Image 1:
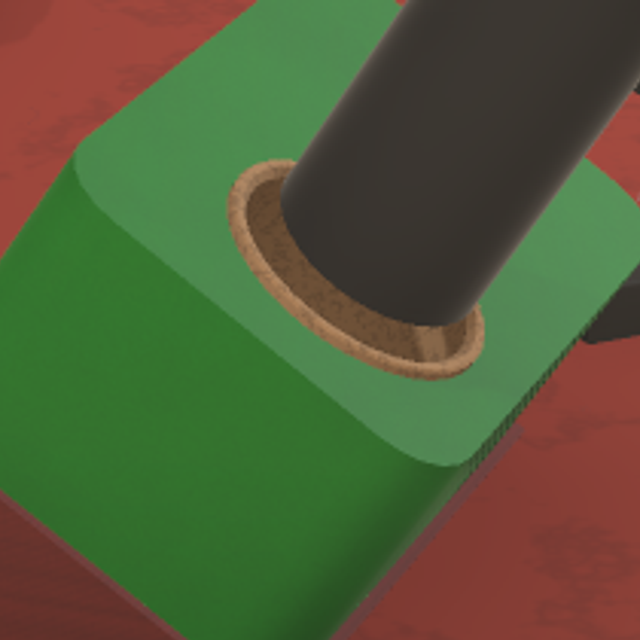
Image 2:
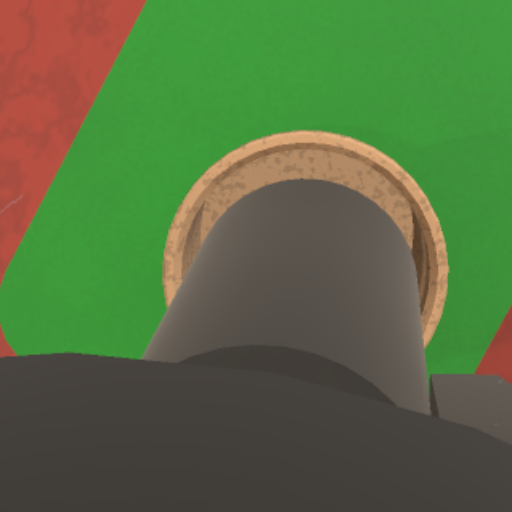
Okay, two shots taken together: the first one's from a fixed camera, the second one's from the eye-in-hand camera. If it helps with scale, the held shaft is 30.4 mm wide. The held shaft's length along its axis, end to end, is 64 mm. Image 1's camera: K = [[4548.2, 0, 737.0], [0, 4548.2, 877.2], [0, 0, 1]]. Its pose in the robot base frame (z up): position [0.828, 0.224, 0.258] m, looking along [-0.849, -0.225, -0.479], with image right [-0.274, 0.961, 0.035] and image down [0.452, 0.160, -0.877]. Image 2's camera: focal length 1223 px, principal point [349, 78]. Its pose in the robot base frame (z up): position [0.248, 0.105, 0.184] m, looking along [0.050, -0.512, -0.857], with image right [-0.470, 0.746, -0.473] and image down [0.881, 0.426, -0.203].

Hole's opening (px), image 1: [361, 263]
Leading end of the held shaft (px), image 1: [380, 242]
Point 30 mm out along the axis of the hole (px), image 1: [481, 102]
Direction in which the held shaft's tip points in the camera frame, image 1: [-0.53, 0.61, 0.59]
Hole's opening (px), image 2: [305, 274]
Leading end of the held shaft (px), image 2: [305, 288]
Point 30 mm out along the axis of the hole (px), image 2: [303, 334]
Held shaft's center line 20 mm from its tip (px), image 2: [295, 338]
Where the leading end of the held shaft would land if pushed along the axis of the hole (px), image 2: [306, 280]
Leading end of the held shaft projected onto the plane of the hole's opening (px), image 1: [362, 267]

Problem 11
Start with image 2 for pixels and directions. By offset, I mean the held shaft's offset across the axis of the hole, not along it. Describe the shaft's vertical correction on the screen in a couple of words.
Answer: Move it up

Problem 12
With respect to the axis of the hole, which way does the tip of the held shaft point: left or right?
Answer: Right

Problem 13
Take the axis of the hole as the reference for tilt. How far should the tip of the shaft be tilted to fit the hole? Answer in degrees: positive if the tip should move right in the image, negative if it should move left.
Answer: -3°

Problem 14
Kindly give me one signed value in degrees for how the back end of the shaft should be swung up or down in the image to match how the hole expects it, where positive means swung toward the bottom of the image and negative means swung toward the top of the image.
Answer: -4°

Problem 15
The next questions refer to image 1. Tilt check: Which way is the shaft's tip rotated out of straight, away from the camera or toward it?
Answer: The tip is rotated 5° away from the camera.
